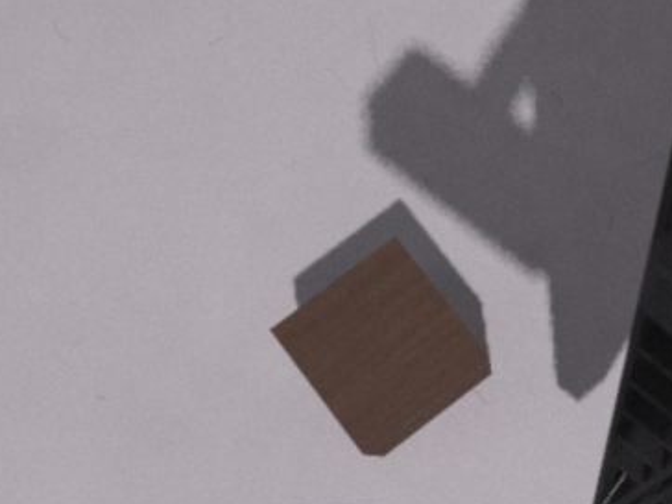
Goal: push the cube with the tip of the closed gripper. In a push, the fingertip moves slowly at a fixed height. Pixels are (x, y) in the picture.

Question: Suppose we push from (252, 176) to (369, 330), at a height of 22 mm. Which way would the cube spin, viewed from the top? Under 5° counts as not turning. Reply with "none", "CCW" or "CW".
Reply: none
